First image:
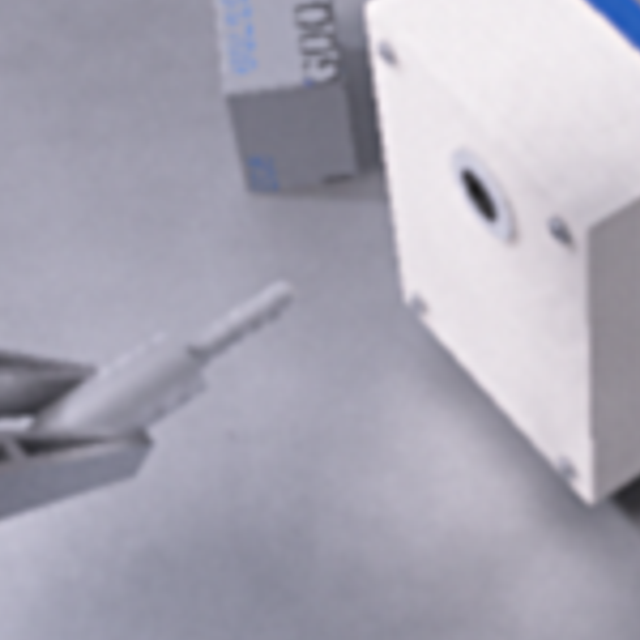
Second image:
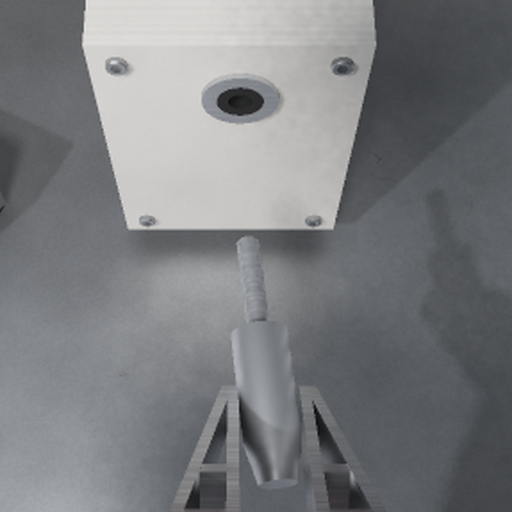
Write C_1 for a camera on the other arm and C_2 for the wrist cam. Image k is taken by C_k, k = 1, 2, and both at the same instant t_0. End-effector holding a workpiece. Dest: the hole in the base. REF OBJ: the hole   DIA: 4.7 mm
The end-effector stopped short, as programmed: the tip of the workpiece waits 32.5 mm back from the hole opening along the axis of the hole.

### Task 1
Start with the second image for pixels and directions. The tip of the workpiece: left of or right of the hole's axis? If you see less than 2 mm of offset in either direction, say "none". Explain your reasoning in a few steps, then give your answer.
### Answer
Leading end at x=247, y=239, hole at x=240, y=101
Gap along the axis ≈ 32.5 mm
Pushed straight in, it lands at x=246, y=88
Its miss has a component of 6.2 px right
Scale that way ≈ 5.13 px/mm
Offset = 6.2 / 5.13 = 1.2 mm
Answer: none
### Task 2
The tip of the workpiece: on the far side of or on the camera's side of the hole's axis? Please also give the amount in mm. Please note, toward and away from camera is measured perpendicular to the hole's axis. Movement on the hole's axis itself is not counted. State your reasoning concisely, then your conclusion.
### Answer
The second image: leading end at x=247, y=239, hole at x=240, y=101
The first image: leading end at x=291, y=291, hole at x=479, y=195
Let g be the gap along the axis, d the offset away from the second image's camera, and s the offset to the right in the second image
s ≈ 1.2 mm
In the second image it looks 24.1 mm out along the axis: 0.82 g + 0.57 d = 24.1
In the first image it looks -1.6 mm across the axis (down is positive): 0.58 d + 0.82 s = -1.6
Solving: g = 32.5 mm, d = -4.5 mm
Answer: camera's side, 4.5 mm
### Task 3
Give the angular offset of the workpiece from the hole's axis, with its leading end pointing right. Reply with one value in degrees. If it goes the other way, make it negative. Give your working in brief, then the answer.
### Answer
Leading end at x=247, y=239
30 mm back along its center line: x=267, y=399
If it were straight, that would be at x=248, y=403
The difference has a component of 19.0 px right
At about 6.07 px/mm, that's 19.0 / 6.07 = 3.1 mm
Its tail end leans asin(3.1 / 30) = 6° that way, so its leading end points left
Answer: -6
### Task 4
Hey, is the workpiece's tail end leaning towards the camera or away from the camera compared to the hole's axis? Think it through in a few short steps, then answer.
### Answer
If it were straight, the workpiece would be seen about 64° from end-on
It's seen about 61° from end-on
Its tail end leans 64 - 61 = 3° towards the camera, so its leading end points away from the camera
Answer: towards
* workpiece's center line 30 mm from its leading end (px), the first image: x=108, y=411
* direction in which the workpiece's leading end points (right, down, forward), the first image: [0.69, -0.52, 0.51]
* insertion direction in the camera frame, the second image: [0.00, -0.93, 0.38]
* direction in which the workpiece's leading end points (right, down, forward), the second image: [-0.10, -0.90, 0.42]
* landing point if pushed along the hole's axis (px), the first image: x=482, y=180
